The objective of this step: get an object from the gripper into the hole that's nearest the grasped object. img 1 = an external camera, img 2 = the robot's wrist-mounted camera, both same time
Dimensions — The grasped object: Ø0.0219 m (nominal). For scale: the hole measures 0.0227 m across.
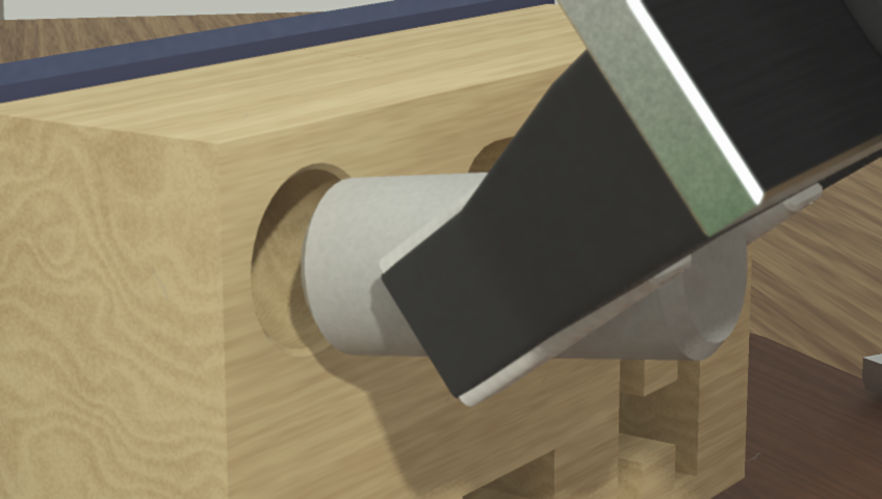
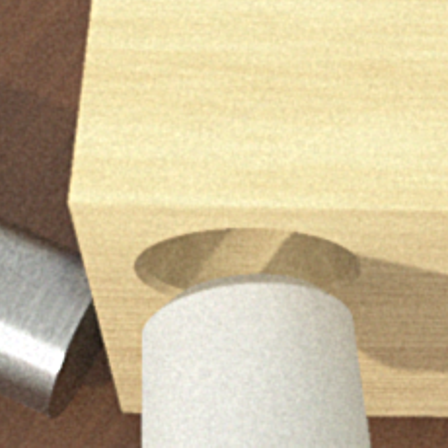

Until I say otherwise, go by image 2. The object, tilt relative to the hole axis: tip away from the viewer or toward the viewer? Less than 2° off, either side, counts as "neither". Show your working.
If it were straight, the object would be seen about 73° from end-on
It's seen about 65° from end-on
Its back end leans 73 - 65 = 8° toward the viewer, so its tip points away from the viewer
So: away
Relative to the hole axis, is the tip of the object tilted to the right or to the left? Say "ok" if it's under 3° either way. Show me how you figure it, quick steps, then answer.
Tip at x=247, y=314
10 mm back along its center line: x=253, y=410
If it were straight, that would be at x=245, y=414
The difference has a component of 7.7 px to the right
At about 10.09 px/mm, that's 7.7 / 10.09 = 0.8 mm
Its back end leans asin(0.8 / 10) = 5° that way, so its tip points to the left
So: left
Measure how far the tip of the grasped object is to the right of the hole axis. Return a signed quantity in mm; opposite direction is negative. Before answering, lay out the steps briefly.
Tip at x=247, y=314, hole at x=247, y=271
Gap along the axis ≈ 4.6 mm
Pushed straight in, it lands at x=247, y=271
Its miss has a component of 0.1 px to the left
Scale that way ≈ 9.3 px/mm
Offset = 0.1 / 9.3 = 0.0 mm
So: 0.0
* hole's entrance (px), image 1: x=313, y=260
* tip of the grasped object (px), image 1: x=342, y=266
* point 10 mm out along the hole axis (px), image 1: x=378, y=271
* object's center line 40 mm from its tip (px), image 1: x=634, y=263
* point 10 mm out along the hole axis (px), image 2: x=246, y=367
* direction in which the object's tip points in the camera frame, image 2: [-0.08, -0.73, 0.67]
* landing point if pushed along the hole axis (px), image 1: x=313, y=261
